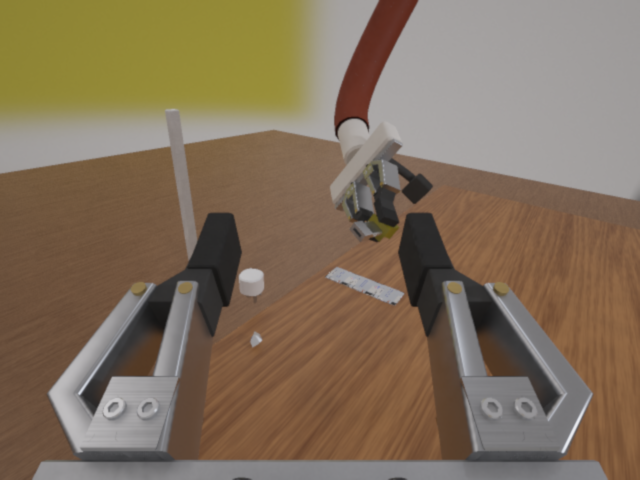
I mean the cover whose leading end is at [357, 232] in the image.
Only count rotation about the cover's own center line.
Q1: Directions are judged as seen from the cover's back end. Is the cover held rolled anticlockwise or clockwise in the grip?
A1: Clockwise
